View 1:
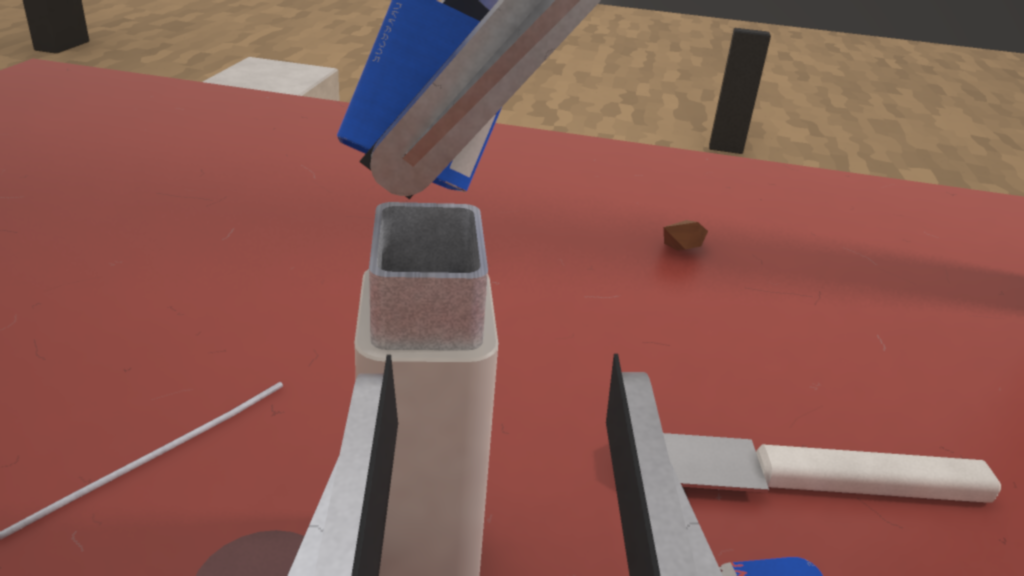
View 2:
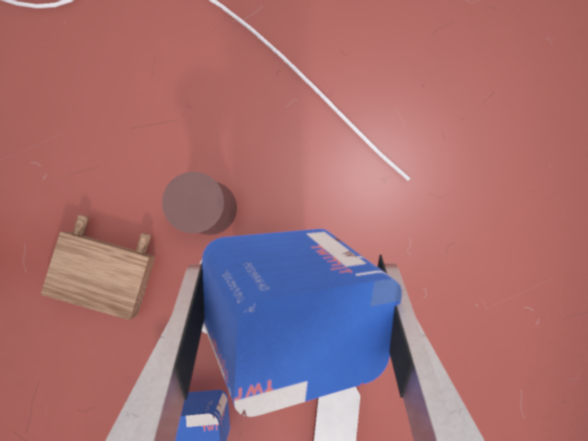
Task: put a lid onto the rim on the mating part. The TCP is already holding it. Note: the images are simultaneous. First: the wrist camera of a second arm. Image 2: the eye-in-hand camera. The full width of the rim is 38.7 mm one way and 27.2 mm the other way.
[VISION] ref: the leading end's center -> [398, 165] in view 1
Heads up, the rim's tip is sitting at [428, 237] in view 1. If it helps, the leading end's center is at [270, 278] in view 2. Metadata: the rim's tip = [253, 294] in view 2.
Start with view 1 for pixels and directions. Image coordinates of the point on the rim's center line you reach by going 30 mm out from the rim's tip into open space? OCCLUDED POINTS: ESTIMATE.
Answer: [431, 120]

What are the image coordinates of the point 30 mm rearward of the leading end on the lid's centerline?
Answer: [446, 49]

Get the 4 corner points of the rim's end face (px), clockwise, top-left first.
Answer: [376, 201], [479, 204], [489, 278], [367, 276]

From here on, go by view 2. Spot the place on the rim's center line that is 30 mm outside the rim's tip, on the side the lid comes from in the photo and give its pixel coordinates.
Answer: [243, 312]

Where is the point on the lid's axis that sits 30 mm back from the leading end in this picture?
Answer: [314, 335]

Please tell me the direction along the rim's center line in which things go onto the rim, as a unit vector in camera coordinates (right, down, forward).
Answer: [-0.01, 0.04, 1.00]

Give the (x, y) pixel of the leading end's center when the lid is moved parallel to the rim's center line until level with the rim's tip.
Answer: [272, 273]

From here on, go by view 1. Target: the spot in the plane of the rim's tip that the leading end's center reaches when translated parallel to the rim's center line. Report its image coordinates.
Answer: [398, 223]

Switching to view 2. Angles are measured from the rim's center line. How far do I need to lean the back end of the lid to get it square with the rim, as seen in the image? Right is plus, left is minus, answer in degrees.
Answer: -24°

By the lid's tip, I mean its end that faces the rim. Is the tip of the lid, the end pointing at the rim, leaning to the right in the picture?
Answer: No

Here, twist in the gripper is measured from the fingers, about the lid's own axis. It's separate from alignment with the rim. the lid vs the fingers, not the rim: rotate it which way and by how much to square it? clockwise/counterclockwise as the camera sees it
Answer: counterclockwise, 5°

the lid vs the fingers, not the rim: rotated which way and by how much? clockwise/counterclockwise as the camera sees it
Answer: clockwise, 5°

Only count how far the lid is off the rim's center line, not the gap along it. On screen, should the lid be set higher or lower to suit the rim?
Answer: lower

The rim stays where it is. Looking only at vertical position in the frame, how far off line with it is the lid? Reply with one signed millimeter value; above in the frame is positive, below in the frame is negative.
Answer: +8 mm

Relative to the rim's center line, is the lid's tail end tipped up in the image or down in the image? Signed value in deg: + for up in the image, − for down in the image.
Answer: -21

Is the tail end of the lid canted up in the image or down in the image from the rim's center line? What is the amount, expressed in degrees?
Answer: Down, 21°

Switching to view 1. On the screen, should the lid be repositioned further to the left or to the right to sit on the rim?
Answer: It should be repositioned further to the right.

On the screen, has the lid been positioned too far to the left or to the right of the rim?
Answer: It has been positioned too far to the left.

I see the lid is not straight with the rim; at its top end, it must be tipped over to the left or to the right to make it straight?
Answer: It must be tipped to the left.

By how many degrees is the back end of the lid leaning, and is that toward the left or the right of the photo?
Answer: 22°, toward the right.

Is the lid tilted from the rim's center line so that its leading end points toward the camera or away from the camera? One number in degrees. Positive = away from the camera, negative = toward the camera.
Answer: -25

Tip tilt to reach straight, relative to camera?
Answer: 25° away from the camera.
